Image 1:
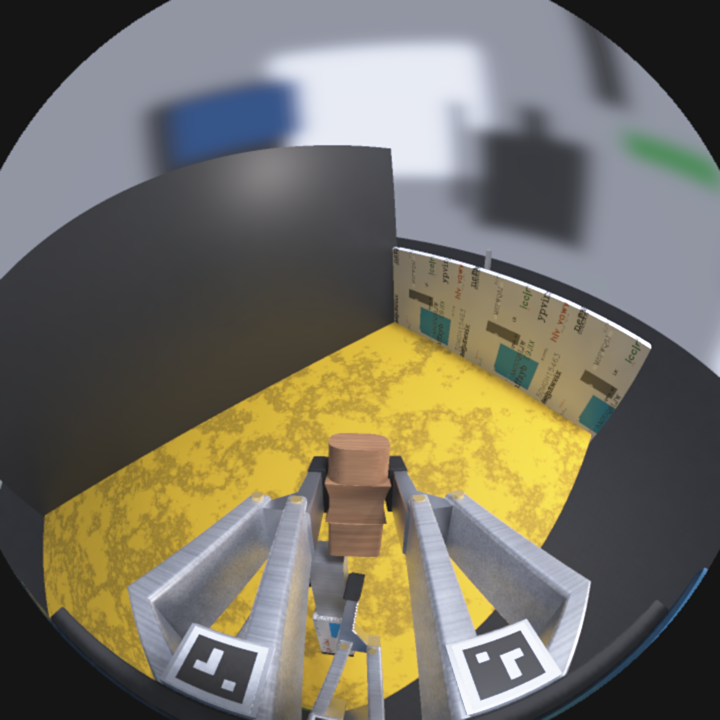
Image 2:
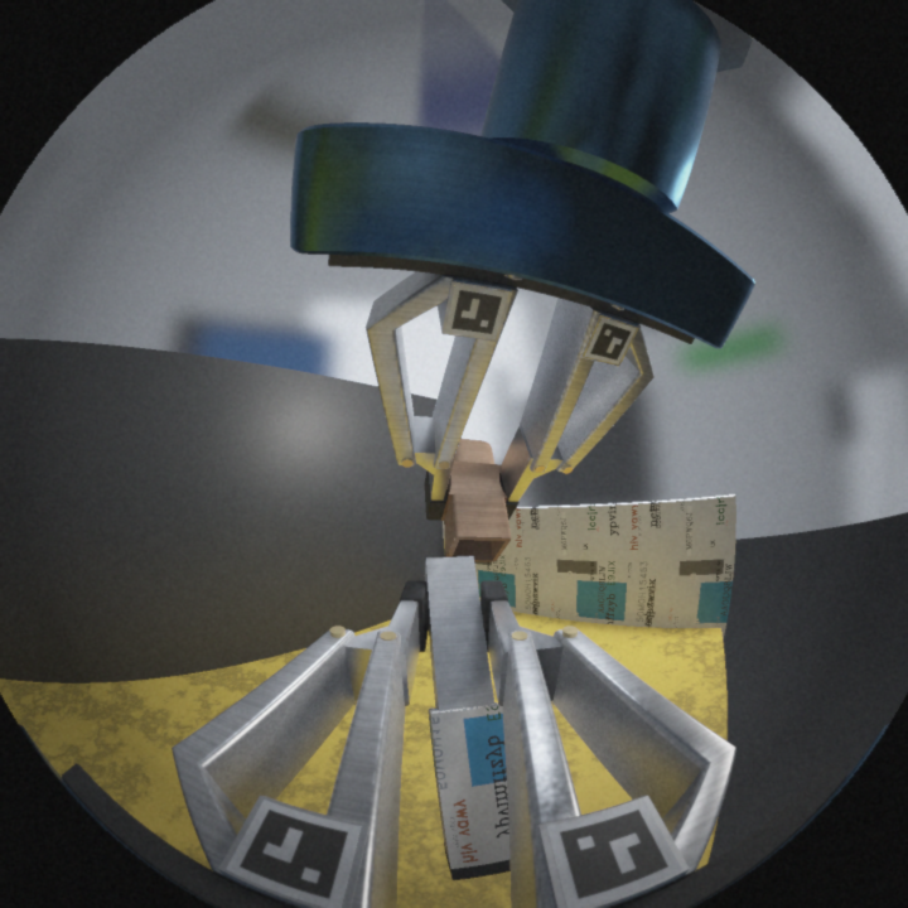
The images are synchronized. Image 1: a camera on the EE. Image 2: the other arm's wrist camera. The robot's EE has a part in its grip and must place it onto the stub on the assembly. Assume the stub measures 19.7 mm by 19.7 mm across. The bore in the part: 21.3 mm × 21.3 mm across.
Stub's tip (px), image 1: [327, 552]
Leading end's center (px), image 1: [354, 541]
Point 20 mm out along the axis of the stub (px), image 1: [325, 526]
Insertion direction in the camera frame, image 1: [0.01, 1.00, 0.02]
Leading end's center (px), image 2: [477, 550]
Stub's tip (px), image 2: [447, 566]
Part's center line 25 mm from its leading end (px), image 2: [472, 506]
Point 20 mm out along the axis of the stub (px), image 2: [443, 527]
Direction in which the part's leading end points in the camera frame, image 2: [0.05, 0.73, -0.68]
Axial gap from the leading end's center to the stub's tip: 8 mm
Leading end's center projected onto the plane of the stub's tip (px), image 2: [479, 566]
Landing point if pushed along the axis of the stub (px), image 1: [354, 551]

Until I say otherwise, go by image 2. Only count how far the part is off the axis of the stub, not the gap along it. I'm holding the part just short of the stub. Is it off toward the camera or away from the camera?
It's off away from the camera.

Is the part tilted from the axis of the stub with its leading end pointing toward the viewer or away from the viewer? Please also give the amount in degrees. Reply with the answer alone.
1° toward

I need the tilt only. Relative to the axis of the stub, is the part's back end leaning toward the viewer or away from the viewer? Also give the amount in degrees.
1° away
